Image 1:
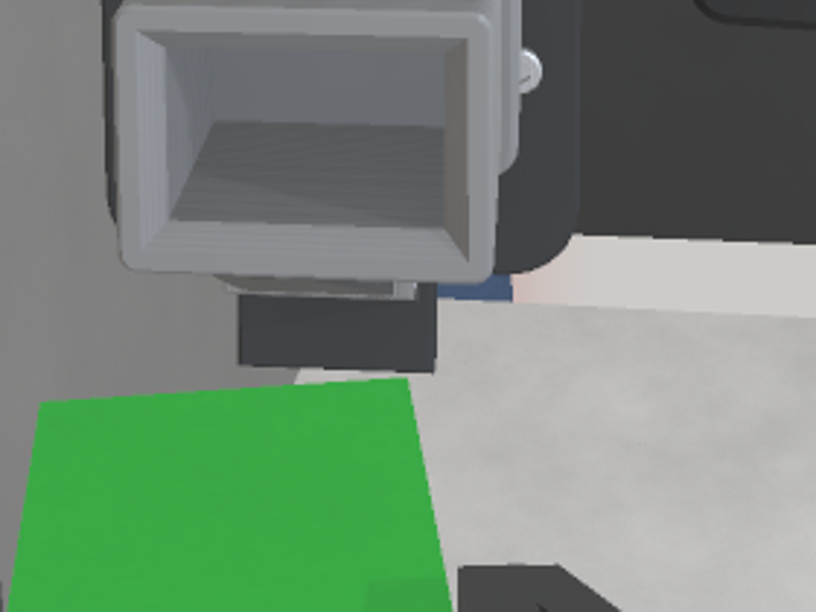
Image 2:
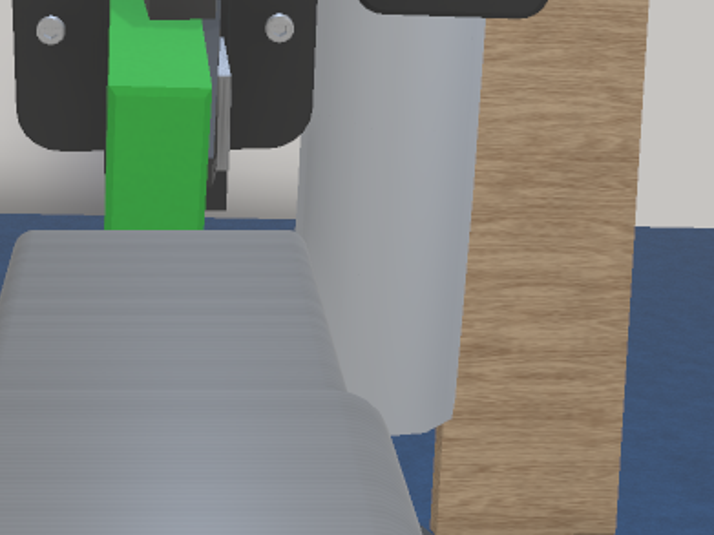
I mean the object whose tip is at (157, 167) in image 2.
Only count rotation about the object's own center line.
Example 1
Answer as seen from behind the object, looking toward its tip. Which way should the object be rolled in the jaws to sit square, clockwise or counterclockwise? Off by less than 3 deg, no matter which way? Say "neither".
neither
